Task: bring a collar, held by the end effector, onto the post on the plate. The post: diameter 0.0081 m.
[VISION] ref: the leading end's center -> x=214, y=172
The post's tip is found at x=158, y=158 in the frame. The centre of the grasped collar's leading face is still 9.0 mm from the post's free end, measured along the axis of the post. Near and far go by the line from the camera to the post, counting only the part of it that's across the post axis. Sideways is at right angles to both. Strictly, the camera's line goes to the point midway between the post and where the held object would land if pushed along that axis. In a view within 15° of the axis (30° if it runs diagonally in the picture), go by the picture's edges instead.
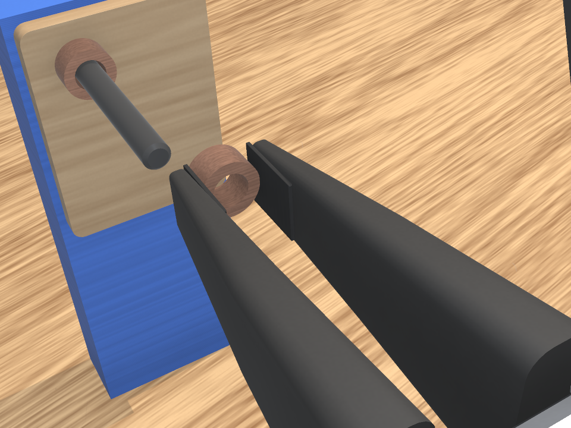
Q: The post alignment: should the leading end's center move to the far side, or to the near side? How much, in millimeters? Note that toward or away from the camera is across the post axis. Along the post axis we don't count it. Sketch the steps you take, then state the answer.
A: Leading end at x=214, y=172, post at x=158, y=158
Gap along the axis ≈ 9.0 mm
Pushed straight on, it lands at x=199, y=155
Its miss has a component of 24.4 px to the far side
Scale that way ≈ 3.0 px/mm
Offset = 24.4 / 3.0 = 8.1 mm
Final answer: near side, 8.1 mm
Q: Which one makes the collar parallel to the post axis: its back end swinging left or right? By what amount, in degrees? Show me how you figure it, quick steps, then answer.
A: Leading end at x=214, y=172
10 mm back along its center line: x=231, y=191
If it were straight, that would be at x=231, y=191
The difference has a component of 0.0 px right
At about 3.99 px/mm, that's 0.0 / 3.99 = 0.0 mm
Its back end leans asin(0.0 / 10) = 0° that way
Final answer: 0 degrees
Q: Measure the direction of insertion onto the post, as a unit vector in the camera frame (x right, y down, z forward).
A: [-0.50, -0.53, 0.69]
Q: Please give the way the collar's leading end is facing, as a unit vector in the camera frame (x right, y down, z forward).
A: [-0.50, -0.53, 0.69]
